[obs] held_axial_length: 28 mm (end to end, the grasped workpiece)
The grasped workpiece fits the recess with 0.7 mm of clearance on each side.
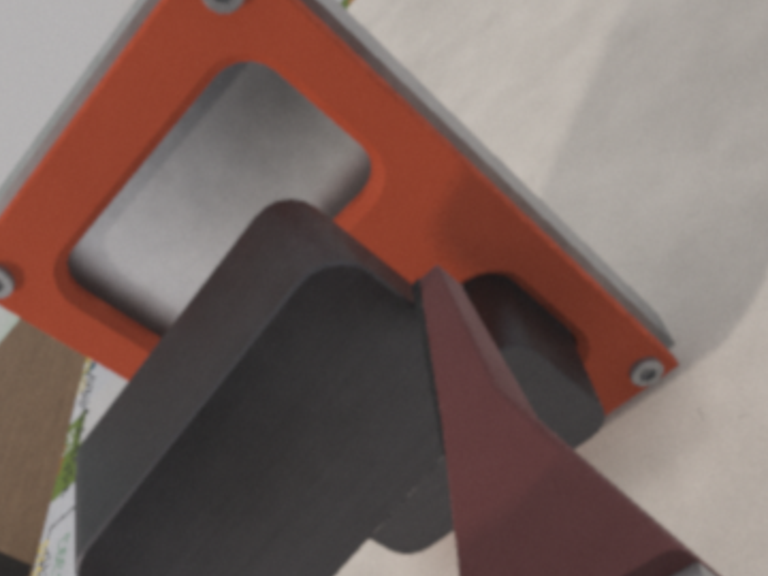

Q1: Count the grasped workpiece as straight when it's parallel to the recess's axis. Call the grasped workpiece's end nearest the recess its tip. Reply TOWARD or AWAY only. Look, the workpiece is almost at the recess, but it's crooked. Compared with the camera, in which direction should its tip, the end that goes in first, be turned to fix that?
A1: TOWARD
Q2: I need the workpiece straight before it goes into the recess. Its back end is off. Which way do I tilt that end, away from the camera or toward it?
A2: Away from the camera.
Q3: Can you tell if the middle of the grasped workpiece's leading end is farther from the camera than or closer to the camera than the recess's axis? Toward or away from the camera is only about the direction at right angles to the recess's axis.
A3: farther
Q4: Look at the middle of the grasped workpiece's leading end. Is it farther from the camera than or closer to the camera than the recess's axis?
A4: farther
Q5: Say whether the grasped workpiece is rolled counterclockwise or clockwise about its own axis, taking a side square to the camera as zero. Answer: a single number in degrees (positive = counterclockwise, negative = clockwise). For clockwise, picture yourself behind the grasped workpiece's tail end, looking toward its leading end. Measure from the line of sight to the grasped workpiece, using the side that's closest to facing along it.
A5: 33
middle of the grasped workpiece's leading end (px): [249, 387]
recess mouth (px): [214, 230]
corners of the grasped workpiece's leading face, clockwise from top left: [282, 179], [437, 304], [222, 555], [58, 470]
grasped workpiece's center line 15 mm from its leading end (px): [266, 433]
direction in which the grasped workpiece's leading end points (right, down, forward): [-0.23, -0.48, 0.85]
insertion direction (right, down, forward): [-0.05, -0.68, 0.73]
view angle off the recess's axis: 30°
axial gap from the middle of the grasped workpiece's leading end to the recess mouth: 37.9 mm
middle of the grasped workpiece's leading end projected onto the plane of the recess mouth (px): [248, 256]
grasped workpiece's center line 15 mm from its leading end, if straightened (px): [249, 454]
